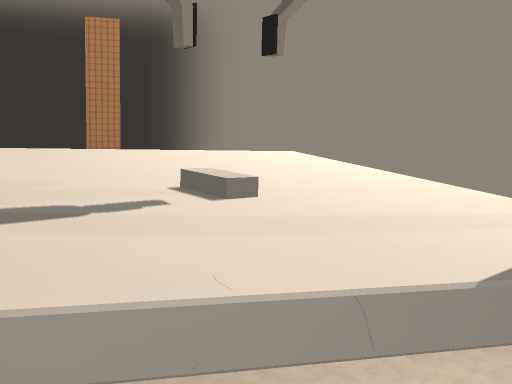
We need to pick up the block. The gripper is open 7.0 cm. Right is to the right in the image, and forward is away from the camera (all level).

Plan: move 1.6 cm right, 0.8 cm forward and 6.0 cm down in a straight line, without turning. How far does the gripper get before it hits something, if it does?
All the way
